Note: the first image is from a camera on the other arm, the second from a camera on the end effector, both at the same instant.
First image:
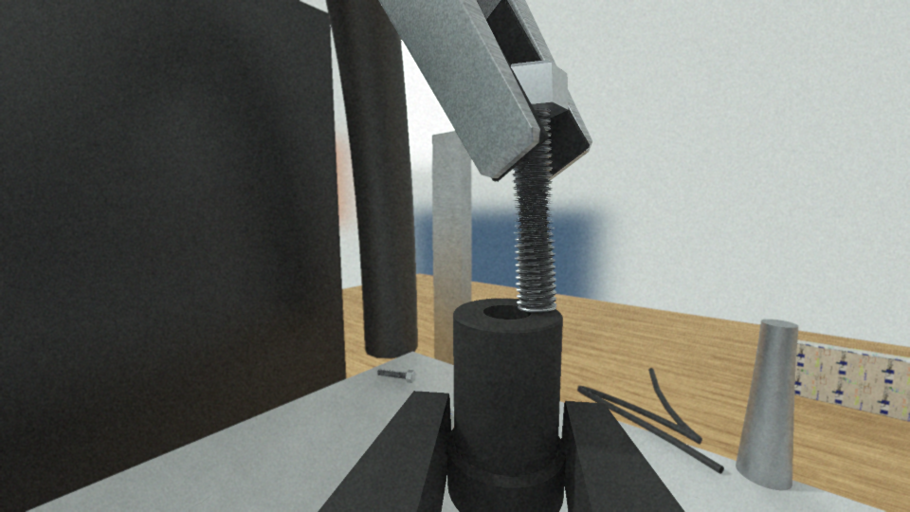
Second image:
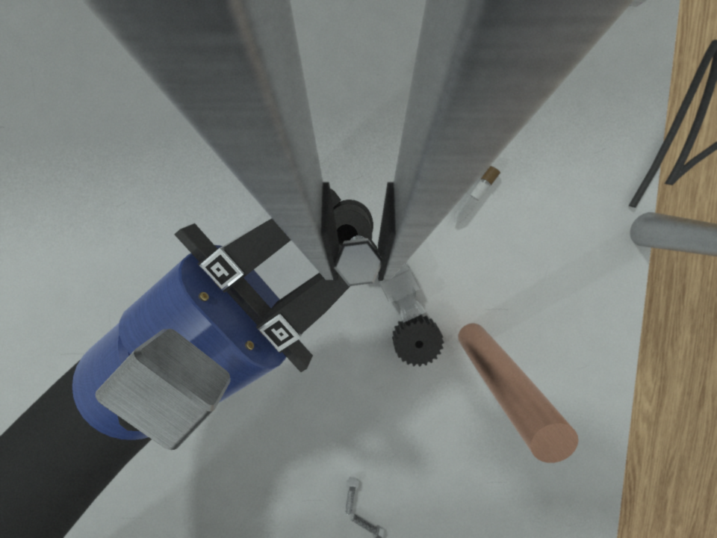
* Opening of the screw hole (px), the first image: (506, 311)
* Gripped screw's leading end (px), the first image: (536, 308)
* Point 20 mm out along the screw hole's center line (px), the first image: (508, 211)
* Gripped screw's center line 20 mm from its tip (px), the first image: (533, 208)
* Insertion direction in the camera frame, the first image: [0.01, 0.99, 0.15]
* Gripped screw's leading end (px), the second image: (358, 244)
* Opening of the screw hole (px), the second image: (346, 235)
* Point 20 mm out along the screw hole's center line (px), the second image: (344, 245)
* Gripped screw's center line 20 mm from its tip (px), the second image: (358, 251)
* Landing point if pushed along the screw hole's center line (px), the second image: (358, 244)
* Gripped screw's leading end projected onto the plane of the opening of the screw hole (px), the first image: (536, 310)

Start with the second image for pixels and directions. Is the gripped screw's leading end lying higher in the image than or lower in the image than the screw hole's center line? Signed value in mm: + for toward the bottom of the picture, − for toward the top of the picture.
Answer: +4

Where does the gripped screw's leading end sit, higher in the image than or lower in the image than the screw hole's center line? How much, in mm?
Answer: Lower, 4 mm

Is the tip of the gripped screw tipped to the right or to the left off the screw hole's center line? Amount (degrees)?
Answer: 0°

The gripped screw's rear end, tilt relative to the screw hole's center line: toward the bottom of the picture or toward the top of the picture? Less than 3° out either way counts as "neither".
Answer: Up

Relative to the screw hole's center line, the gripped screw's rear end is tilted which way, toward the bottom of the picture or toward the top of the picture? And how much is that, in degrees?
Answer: Up, 4°

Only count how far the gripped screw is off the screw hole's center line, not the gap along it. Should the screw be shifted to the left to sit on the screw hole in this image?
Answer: Yes

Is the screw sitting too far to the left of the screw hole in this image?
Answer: No

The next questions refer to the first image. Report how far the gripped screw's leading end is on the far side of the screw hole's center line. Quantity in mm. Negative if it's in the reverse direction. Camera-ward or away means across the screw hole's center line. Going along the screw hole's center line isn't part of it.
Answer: +2

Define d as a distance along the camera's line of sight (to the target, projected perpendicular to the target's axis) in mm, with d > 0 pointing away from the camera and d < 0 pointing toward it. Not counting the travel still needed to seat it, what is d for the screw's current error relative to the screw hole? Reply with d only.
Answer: 2

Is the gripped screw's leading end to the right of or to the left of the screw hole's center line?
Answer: Right

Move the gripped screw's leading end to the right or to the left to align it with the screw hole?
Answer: Left
